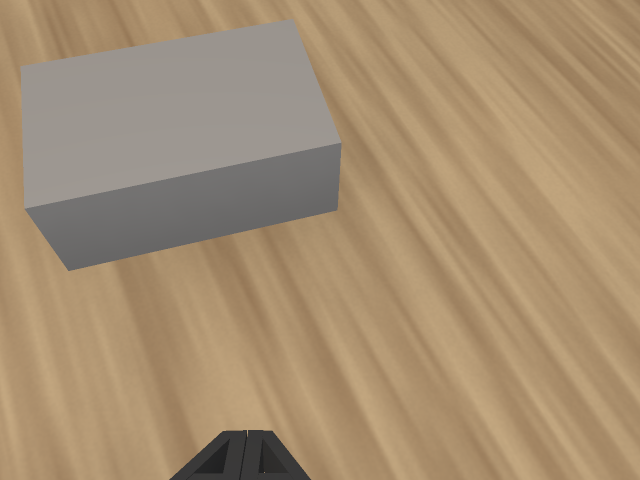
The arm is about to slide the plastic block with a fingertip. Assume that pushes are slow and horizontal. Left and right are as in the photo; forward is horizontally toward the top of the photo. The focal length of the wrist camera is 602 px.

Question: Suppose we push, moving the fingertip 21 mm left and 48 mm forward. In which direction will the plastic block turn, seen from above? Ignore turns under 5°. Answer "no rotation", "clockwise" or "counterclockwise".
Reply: clockwise
